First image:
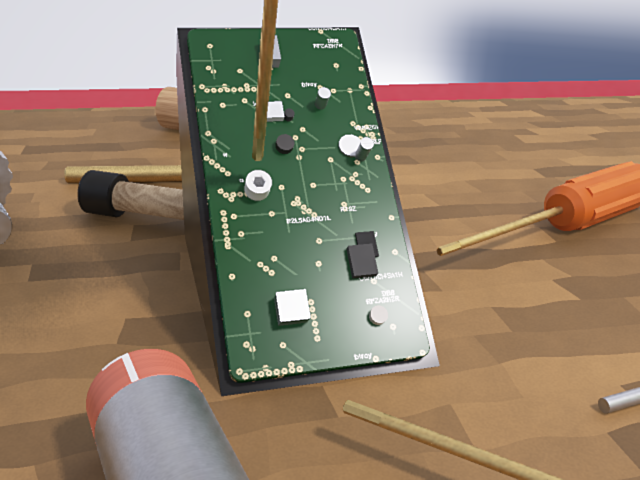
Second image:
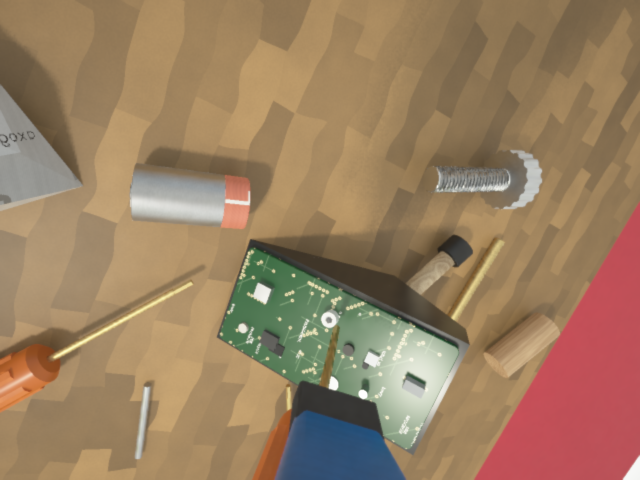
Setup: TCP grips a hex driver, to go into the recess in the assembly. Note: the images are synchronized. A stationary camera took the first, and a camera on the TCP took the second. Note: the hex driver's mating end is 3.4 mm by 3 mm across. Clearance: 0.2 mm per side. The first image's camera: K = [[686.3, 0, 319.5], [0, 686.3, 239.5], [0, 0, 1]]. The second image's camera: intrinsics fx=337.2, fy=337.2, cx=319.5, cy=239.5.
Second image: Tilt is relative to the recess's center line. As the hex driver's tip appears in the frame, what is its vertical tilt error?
Tip tilted up
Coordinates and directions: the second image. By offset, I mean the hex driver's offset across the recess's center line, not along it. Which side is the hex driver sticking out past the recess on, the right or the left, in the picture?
right
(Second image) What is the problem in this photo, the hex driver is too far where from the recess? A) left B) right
B
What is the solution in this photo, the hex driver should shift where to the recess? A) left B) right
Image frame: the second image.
A
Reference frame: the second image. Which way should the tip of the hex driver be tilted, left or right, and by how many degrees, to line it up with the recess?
Right, 11.7 degrees
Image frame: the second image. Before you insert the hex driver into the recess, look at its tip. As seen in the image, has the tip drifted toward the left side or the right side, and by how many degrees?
The left side, 11.7 degrees
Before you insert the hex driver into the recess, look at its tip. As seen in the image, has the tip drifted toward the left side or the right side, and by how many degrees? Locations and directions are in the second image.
The left side, 11.7 degrees
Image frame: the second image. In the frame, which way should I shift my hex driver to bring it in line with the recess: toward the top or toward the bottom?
top
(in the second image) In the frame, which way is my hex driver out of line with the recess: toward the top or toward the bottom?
bottom
